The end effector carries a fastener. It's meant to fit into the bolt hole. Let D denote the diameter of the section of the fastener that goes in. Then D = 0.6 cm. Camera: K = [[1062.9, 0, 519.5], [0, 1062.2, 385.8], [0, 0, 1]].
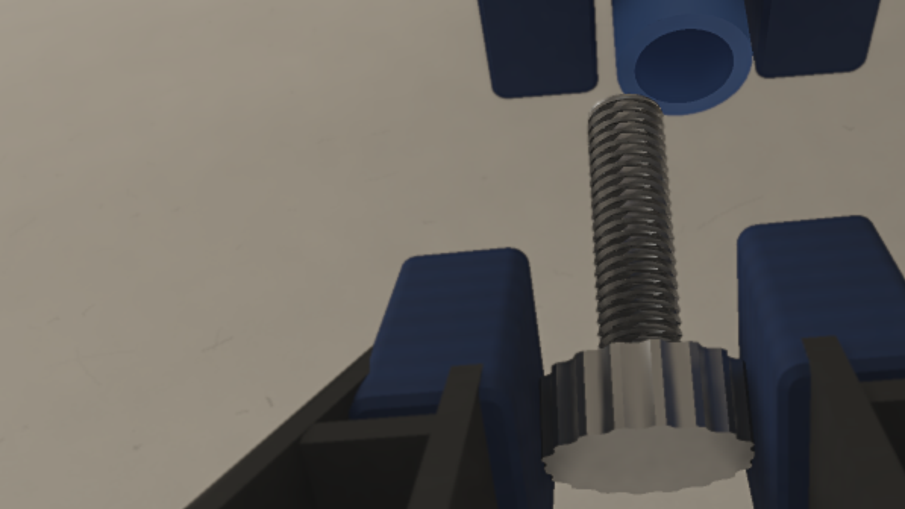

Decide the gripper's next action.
Swing the fastener's rear end 7° nearer to the camera, pivoting on its tip. Shift the fastener 4.8 mm to the right and 1.6 mm nearer to the camera. Then guide it straight in.

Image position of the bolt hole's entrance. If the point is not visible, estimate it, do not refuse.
[684, 67]

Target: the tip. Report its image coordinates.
[624, 116]

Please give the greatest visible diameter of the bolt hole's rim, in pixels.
100 px

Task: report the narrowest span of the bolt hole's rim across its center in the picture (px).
72 px

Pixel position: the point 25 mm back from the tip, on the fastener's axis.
[645, 421]

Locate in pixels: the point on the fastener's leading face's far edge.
[627, 138]

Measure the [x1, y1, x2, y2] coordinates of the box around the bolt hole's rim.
[635, 28, 733, 103]

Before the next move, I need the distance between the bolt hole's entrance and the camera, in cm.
8.5 cm

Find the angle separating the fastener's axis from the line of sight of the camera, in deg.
54°

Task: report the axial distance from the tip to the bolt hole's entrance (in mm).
2.6 mm

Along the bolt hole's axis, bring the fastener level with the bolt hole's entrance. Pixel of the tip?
[622, 91]

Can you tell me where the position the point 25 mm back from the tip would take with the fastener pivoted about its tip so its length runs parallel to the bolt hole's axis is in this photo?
[646, 402]
